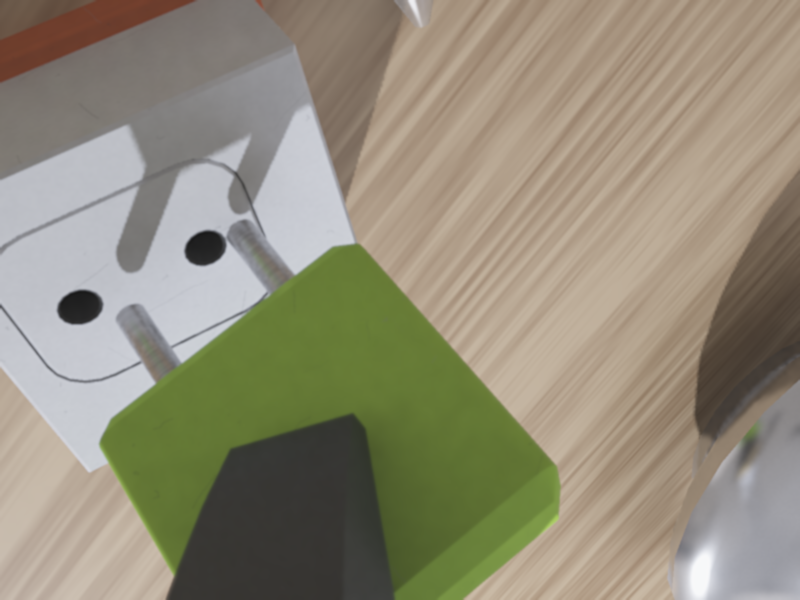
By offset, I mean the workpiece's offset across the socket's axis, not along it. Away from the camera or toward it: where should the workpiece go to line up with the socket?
Away from it

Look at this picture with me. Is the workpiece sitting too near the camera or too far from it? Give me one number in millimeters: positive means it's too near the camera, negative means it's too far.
+0.7 mm

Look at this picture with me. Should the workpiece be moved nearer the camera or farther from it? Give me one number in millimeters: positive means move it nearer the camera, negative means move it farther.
-0.7 mm

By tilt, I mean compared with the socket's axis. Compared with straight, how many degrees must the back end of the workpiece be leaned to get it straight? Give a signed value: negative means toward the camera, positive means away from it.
-14°

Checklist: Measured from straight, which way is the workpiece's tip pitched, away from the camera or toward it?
The tip is pitched 14° toward the camera.

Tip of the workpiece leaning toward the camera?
Yes

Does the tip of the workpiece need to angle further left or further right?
Further right

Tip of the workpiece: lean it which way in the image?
Right

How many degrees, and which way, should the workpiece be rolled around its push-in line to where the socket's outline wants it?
10° clockwise.

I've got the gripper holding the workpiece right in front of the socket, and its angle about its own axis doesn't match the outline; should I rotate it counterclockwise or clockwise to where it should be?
Rotate it 10° clockwise.

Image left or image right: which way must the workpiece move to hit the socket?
Image left

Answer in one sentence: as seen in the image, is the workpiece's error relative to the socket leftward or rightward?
Its error is rightward.
